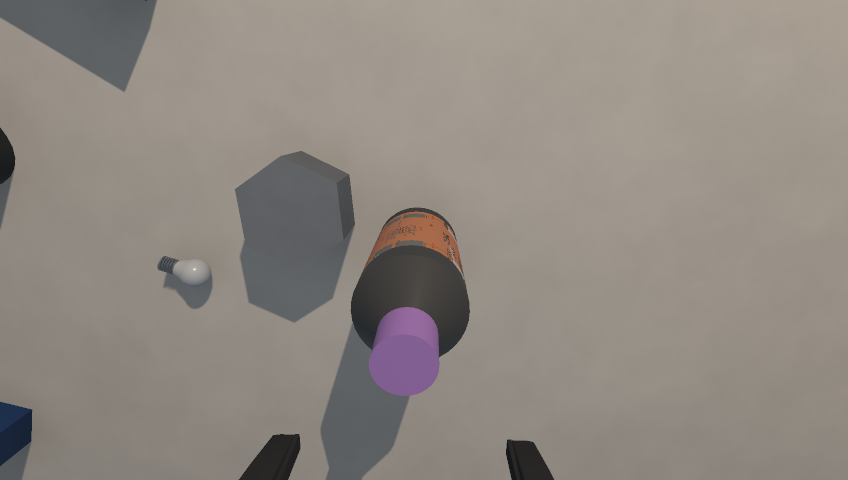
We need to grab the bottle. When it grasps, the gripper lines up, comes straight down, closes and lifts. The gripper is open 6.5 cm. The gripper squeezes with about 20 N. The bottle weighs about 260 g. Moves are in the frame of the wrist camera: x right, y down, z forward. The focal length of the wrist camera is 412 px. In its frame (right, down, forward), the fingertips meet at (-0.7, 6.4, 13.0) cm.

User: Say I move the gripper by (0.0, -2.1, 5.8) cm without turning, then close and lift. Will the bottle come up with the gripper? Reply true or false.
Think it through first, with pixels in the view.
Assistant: Open fingertips: (337, 334) and (480, 337)
Their height above the table: 13.6 cm
Way in: clear.
The fingers overlap it by 2.5 cm from their tips.
Width at the pads: 2.7 cm
Once gripped, the pads press on it head-on.
Weight: about 260 g
Center of mass: (413, 277), 0.1 cm horizontally from the middle of where it's gripped
The pads can hold that.
Answer: true
